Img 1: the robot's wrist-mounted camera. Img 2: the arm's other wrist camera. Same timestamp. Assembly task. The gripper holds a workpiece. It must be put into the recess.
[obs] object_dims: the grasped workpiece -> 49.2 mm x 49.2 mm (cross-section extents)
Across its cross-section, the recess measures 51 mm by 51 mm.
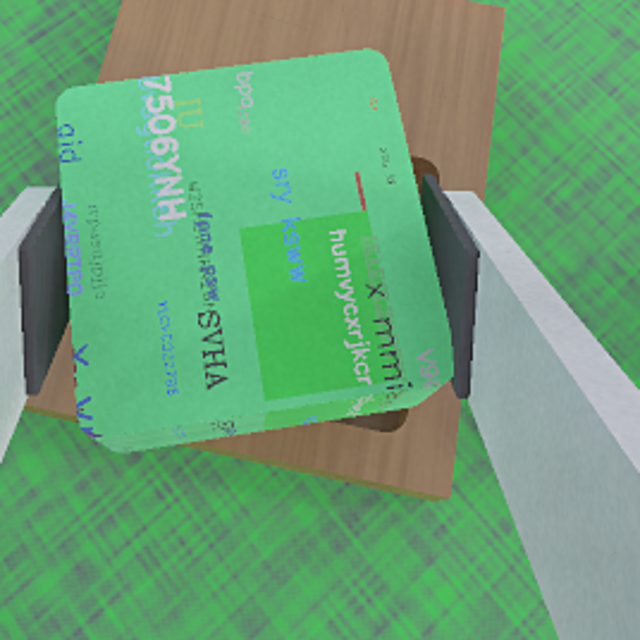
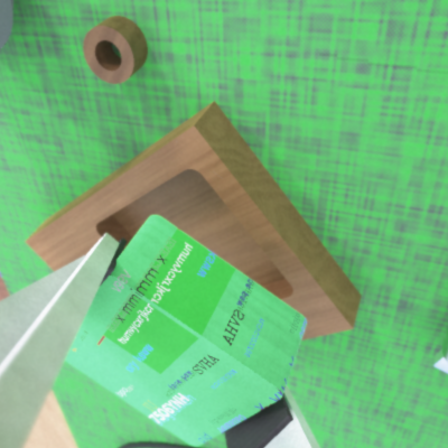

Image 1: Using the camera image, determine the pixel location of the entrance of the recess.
(285, 262)

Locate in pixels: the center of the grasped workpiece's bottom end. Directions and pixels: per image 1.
(245, 269)

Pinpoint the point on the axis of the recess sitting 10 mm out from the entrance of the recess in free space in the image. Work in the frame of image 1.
(287, 247)

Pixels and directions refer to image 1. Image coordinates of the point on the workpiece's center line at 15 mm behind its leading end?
(245, 242)

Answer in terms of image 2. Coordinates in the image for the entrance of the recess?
(189, 258)

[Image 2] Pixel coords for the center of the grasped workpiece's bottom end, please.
(192, 309)

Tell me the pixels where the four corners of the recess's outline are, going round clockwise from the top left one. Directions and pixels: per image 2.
(91, 226), (193, 164), (298, 294), (185, 327)

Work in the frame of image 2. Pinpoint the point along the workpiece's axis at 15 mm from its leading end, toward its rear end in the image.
(170, 349)

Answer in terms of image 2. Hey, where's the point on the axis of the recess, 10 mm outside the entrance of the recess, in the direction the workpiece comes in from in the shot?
(176, 279)

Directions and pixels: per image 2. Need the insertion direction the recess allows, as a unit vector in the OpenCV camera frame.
[0.40, -0.63, 0.66]

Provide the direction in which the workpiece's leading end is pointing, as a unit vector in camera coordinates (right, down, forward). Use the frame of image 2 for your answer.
[0.40, -0.63, 0.66]

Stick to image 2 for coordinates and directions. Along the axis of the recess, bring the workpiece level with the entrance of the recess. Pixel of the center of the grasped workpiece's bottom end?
(217, 264)

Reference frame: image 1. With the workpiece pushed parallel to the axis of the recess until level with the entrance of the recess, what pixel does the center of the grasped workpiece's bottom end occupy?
(245, 298)

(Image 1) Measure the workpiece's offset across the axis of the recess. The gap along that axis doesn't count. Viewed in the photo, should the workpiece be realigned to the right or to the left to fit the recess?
Right

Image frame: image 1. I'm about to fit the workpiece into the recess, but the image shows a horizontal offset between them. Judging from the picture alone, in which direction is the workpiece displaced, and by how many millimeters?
Left, 7.2 mm.

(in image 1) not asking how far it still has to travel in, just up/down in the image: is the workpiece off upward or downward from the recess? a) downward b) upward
a

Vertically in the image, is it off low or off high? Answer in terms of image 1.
Low

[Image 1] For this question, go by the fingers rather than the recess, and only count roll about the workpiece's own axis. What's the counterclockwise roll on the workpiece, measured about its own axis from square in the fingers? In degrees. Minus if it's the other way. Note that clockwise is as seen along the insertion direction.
9

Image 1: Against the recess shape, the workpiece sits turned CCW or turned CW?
CCW
